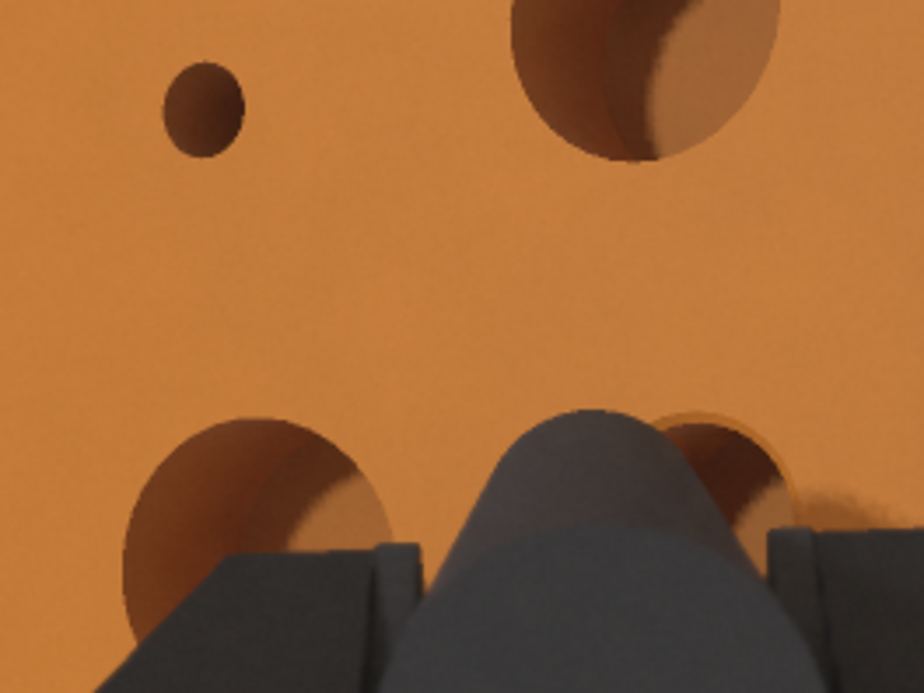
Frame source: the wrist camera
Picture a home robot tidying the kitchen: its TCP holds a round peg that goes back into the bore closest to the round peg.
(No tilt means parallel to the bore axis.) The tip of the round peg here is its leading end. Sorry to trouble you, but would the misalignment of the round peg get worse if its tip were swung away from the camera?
Yes
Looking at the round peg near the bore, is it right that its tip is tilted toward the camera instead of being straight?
No
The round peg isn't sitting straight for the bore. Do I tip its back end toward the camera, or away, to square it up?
Away
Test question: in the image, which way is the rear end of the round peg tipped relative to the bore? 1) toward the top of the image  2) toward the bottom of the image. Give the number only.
2
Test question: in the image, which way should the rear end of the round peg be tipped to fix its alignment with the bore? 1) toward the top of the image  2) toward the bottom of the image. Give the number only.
1
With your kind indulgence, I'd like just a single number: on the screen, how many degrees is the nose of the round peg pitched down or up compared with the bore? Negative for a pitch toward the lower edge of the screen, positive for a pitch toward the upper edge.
+5.4°
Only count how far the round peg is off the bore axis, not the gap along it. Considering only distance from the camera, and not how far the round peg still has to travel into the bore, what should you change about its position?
Move it farther from the camera
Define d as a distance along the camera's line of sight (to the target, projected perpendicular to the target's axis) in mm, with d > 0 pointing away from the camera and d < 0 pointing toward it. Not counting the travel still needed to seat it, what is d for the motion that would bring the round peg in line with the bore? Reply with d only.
3.4
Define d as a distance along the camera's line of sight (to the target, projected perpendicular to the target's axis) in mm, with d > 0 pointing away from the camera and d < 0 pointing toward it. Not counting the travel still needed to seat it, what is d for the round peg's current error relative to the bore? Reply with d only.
-3.4
